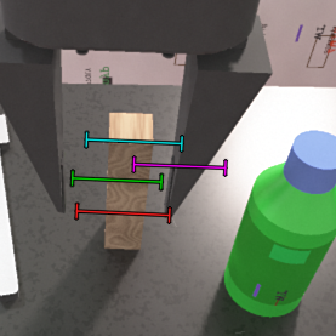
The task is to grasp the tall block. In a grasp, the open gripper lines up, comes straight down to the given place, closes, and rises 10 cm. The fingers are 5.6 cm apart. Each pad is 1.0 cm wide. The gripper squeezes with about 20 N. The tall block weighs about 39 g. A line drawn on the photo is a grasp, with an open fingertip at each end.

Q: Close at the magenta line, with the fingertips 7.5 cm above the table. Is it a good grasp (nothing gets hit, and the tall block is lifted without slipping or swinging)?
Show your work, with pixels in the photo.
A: Open fingertips: (133, 164) and (225, 167)
Way in: a finger hits the tall block at (135, 136).
Answer: No
